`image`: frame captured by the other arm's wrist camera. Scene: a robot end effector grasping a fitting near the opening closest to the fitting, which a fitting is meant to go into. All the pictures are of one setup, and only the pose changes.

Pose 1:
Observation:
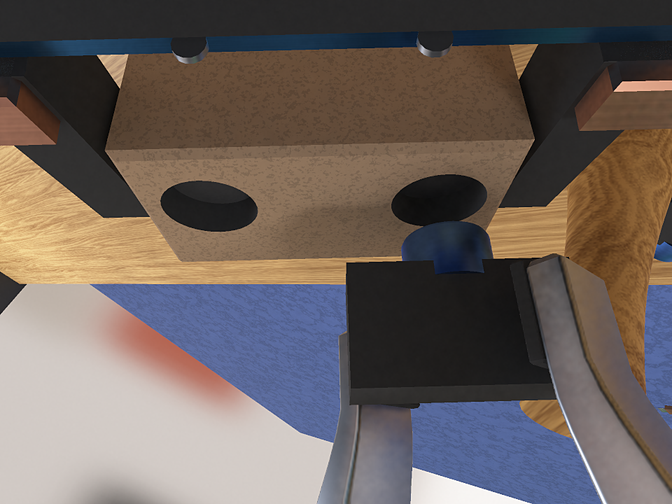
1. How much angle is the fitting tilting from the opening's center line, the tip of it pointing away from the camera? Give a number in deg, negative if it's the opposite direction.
0
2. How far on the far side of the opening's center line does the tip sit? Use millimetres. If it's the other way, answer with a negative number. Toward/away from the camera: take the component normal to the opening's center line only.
0.0
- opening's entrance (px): (438, 202)
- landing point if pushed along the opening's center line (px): (438, 202)

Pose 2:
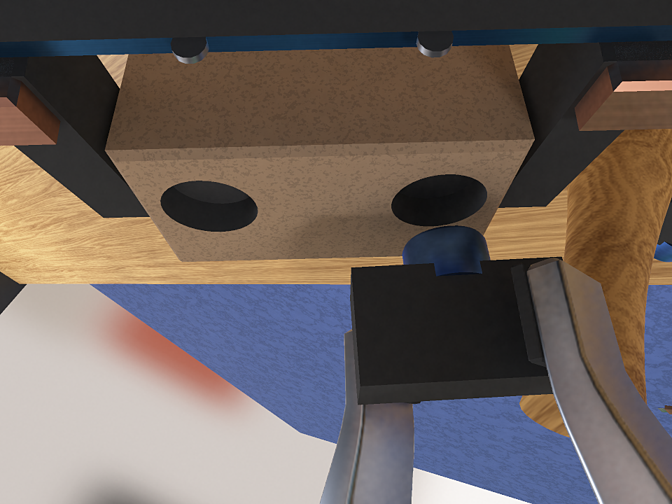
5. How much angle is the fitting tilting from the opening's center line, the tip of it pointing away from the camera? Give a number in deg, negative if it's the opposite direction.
1
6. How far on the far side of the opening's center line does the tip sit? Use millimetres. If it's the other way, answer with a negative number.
4.9
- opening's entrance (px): (438, 202)
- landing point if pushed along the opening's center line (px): (438, 213)
